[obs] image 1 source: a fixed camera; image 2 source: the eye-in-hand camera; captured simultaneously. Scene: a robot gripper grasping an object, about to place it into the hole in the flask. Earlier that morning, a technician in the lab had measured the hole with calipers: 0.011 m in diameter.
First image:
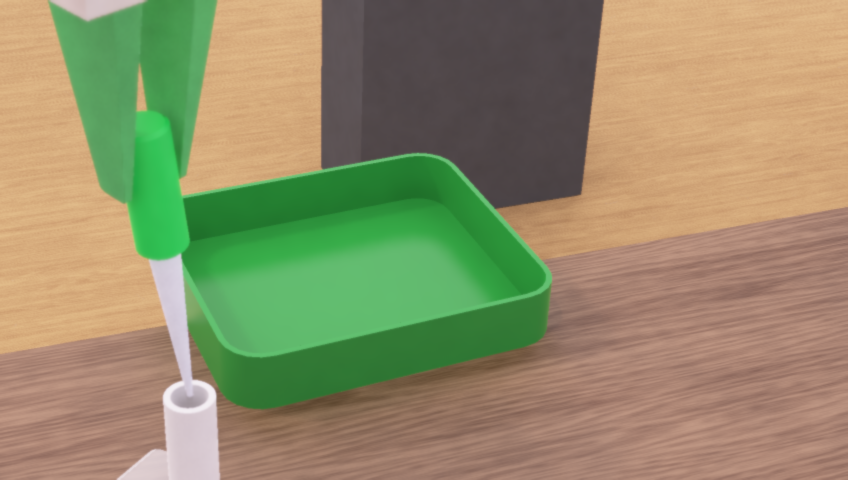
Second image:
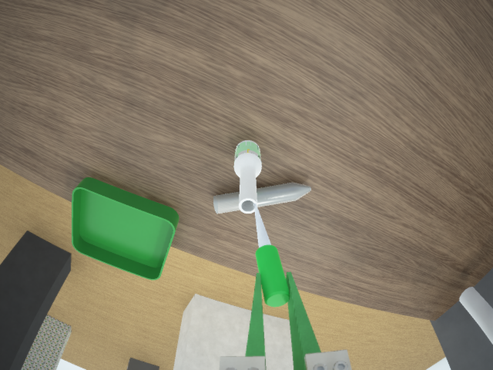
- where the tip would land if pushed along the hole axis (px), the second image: (254, 198)
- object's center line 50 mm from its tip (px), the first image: (163, 250)
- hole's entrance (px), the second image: (248, 206)
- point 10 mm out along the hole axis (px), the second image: (248, 213)

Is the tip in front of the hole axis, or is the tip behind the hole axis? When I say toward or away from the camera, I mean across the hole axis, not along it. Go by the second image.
in front

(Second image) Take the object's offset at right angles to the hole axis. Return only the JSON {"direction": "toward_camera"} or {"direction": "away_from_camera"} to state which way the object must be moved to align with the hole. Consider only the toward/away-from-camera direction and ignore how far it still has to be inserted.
{"direction": "away_from_camera"}

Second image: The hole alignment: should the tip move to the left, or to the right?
left

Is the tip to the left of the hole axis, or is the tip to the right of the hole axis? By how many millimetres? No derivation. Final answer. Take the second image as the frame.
right, 5.3 mm

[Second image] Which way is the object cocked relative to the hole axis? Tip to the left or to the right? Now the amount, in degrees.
left, 6 degrees

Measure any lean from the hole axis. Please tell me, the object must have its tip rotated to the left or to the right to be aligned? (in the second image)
To the right.
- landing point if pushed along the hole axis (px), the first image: (191, 415)
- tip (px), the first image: (190, 394)
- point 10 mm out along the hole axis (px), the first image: (187, 368)
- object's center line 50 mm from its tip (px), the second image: (266, 250)
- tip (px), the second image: (255, 204)
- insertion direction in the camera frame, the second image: [0.00, -0.50, 0.86]
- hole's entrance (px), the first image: (189, 396)
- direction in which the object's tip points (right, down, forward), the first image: [0.04, 0.79, 0.61]
